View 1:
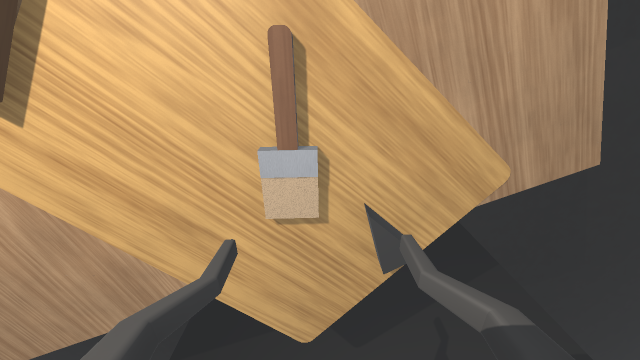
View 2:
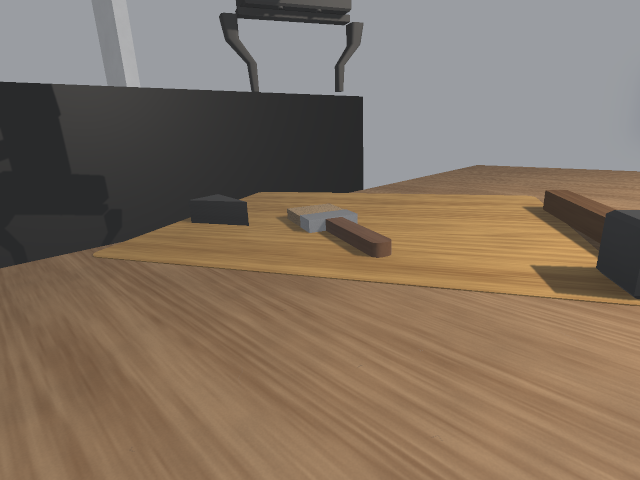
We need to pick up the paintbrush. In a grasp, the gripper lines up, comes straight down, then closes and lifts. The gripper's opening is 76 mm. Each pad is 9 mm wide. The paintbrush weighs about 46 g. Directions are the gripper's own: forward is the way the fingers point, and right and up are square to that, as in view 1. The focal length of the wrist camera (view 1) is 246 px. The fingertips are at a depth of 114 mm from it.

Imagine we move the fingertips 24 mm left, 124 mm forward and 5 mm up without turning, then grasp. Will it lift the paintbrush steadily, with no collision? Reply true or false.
true
